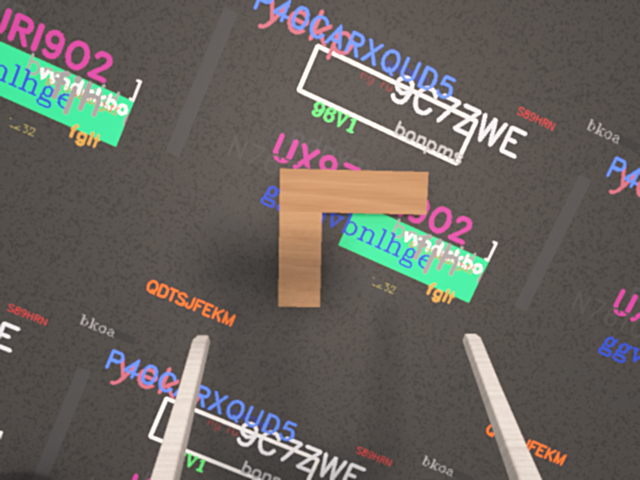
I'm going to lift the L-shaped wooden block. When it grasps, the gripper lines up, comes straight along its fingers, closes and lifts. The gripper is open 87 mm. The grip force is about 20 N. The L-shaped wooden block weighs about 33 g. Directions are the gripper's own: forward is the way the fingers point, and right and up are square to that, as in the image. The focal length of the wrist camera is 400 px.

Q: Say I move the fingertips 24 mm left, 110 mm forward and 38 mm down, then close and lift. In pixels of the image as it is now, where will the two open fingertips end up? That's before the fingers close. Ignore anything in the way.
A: (214, 224) and (356, 224)

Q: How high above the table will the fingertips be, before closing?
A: 14 mm

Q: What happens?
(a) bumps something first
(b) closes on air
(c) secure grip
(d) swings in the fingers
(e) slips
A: c

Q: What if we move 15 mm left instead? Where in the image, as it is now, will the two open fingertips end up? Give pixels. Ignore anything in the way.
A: (165, 339) and (421, 337)

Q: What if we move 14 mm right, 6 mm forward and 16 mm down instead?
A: (256, 351) and (484, 349)

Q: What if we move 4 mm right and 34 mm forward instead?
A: (235, 268) and (449, 267)

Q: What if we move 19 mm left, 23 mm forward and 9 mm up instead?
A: (166, 273) and (401, 272)

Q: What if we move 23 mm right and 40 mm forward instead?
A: (282, 257) and (489, 257)

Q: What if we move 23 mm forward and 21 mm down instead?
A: (228, 322) and (435, 321)

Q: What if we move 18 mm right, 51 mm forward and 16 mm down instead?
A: (275, 266) and (461, 266)

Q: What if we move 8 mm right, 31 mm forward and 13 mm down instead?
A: (248, 294) and (454, 293)
